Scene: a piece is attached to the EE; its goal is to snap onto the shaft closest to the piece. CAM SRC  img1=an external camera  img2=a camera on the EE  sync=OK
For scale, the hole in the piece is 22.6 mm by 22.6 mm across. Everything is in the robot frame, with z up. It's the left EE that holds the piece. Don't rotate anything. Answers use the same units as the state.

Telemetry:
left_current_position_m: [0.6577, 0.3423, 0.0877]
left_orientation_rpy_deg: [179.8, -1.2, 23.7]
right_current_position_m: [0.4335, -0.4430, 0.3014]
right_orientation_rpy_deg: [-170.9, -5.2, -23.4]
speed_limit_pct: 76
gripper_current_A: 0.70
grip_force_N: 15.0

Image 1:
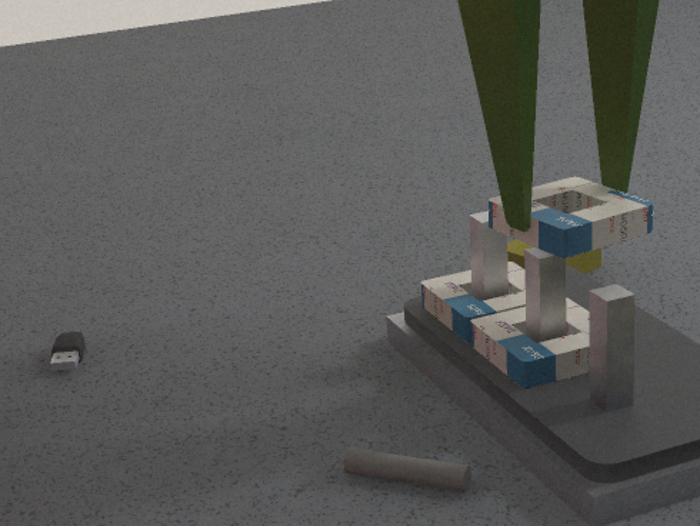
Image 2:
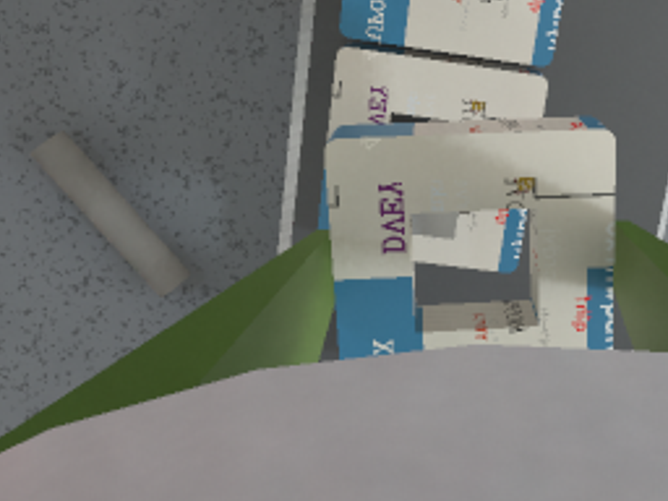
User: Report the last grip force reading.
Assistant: 15.0 N
